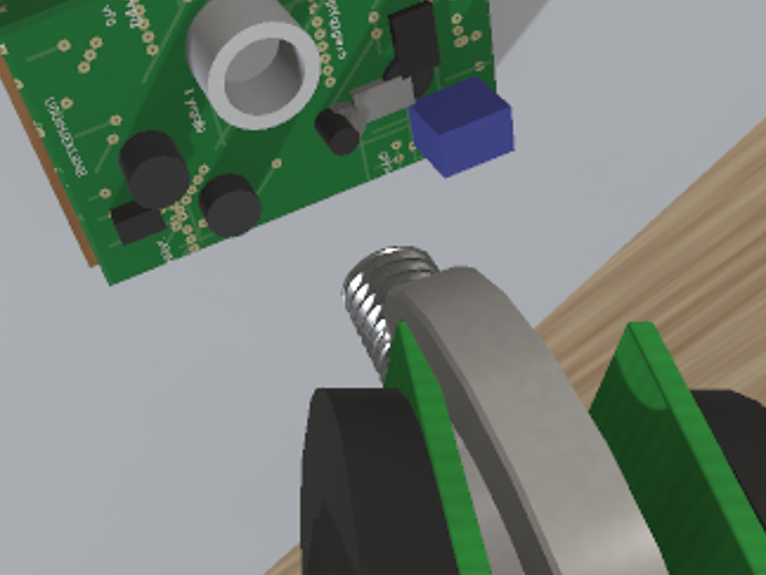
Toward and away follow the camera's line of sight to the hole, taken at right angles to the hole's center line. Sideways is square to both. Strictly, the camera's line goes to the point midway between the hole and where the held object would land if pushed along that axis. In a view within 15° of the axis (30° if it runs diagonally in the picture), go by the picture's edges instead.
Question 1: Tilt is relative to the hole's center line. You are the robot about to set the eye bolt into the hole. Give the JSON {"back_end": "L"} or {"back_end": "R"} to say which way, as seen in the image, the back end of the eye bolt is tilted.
{"back_end": "L"}
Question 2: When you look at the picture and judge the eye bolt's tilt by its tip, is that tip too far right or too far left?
The tip is too far right.
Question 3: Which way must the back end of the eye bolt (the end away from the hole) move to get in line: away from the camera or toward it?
Toward it
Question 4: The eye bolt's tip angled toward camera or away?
toward
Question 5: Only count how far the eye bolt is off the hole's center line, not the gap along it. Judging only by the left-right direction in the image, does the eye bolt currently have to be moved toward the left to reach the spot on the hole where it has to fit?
No
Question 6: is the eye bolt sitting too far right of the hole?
no
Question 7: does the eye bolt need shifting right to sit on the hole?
yes
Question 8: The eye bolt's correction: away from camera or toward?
Toward the camera.
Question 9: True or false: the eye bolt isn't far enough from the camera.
False
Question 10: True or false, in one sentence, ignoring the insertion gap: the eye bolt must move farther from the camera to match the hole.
False, it must not move farther from the camera.
